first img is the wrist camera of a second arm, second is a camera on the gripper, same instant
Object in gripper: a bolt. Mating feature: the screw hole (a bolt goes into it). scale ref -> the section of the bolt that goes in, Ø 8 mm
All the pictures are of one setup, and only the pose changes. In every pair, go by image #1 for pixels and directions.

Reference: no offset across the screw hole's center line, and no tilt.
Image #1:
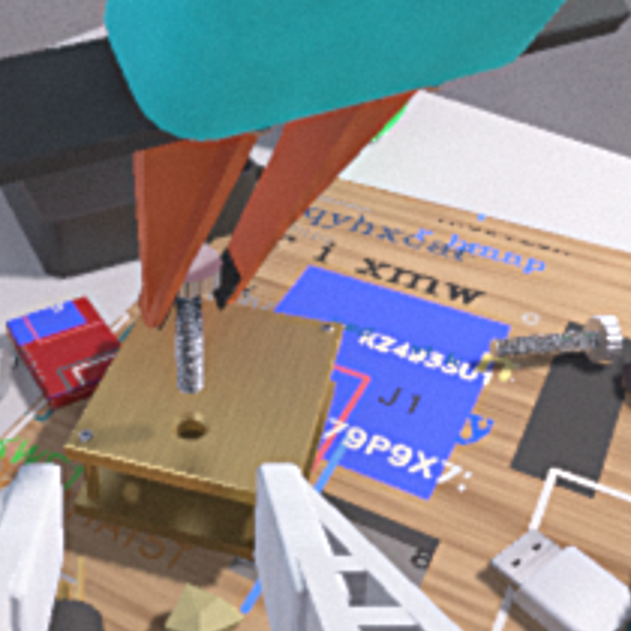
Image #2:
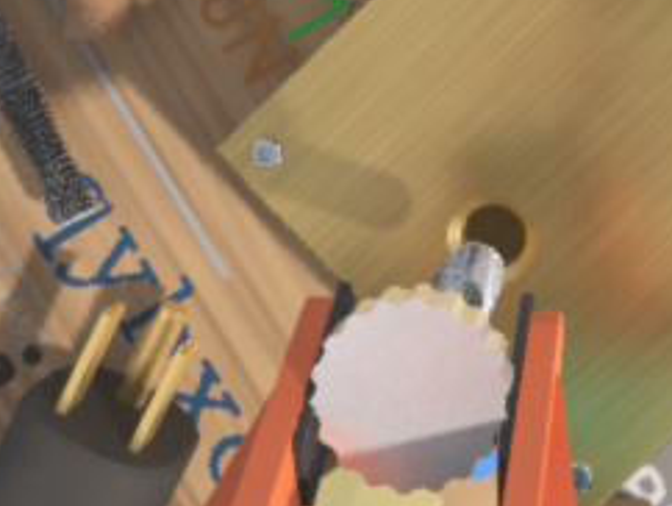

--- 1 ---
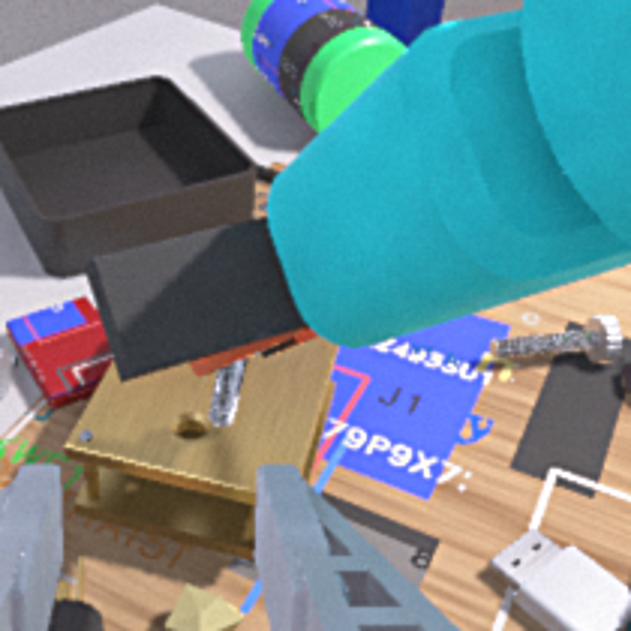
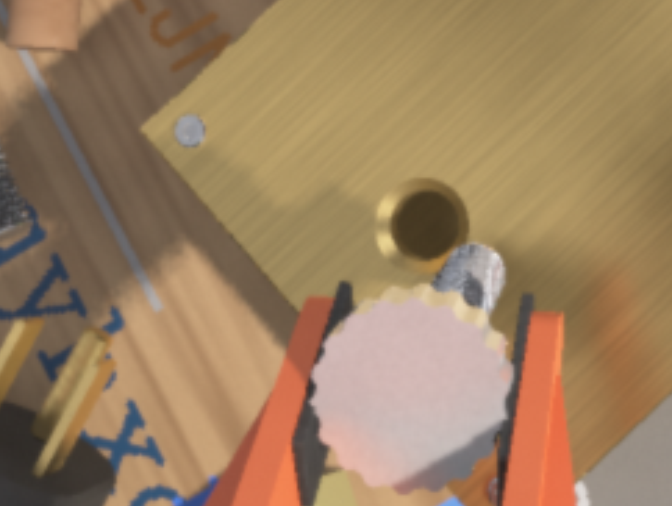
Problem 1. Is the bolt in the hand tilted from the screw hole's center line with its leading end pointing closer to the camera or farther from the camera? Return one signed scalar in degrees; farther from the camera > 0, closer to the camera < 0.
8
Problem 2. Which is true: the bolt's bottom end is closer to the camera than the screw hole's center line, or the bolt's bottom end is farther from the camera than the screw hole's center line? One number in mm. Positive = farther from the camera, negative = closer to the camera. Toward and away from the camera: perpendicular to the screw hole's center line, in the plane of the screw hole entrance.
-1
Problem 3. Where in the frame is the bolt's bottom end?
(221, 417)

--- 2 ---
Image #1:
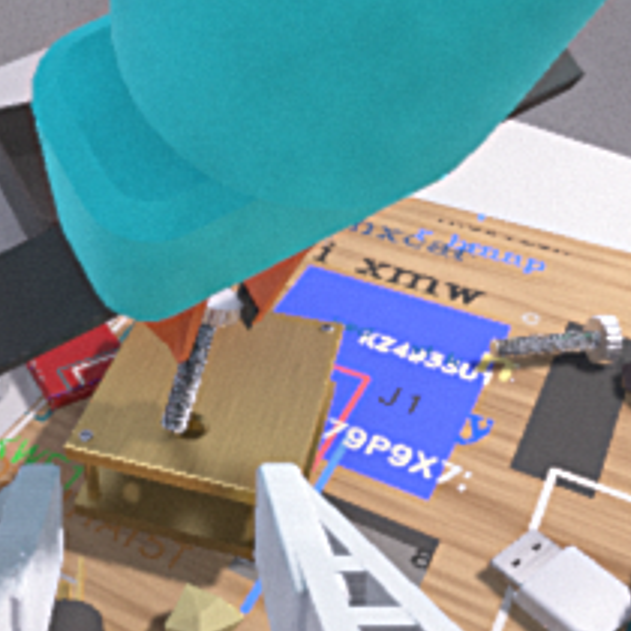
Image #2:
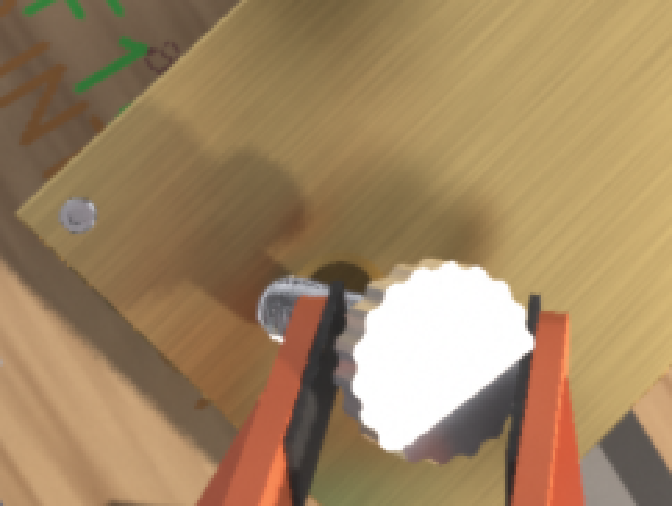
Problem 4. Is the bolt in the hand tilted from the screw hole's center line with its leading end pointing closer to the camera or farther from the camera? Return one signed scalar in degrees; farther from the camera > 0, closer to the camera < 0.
-14
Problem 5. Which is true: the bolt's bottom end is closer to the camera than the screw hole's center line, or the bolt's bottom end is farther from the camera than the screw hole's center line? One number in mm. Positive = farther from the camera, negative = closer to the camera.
-3
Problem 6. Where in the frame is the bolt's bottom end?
(172, 425)

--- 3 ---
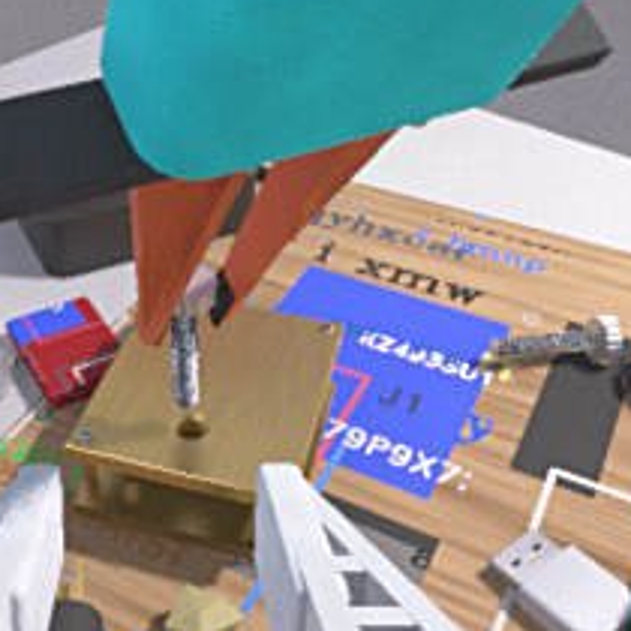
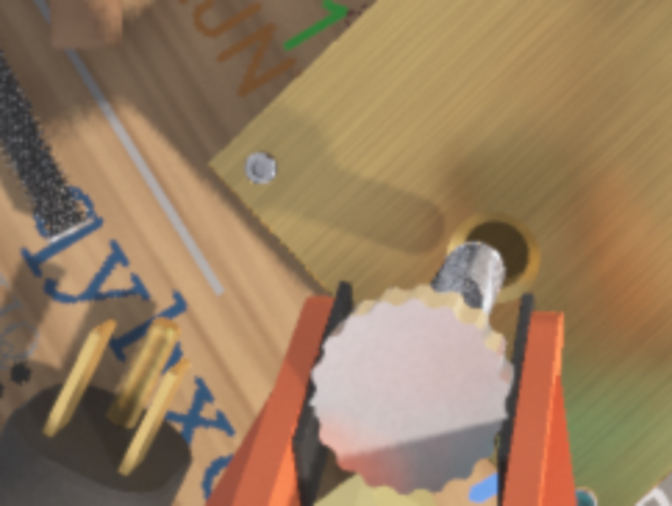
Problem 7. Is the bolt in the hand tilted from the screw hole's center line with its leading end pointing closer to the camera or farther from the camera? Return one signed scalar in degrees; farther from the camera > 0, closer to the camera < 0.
0
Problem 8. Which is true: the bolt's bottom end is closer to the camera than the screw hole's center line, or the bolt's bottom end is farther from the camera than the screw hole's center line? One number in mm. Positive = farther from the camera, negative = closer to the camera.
0
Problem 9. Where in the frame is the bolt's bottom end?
(185, 400)
